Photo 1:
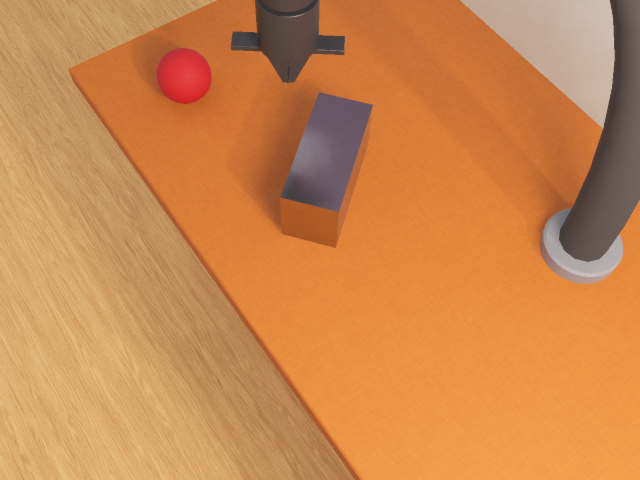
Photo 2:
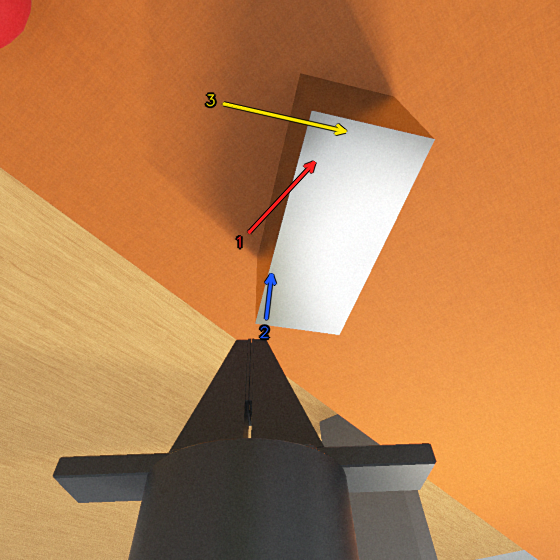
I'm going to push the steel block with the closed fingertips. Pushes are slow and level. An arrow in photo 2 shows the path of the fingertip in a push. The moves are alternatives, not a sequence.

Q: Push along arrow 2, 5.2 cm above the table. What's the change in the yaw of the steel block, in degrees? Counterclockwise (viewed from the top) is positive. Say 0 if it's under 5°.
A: -6

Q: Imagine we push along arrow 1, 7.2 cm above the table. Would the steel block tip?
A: No.
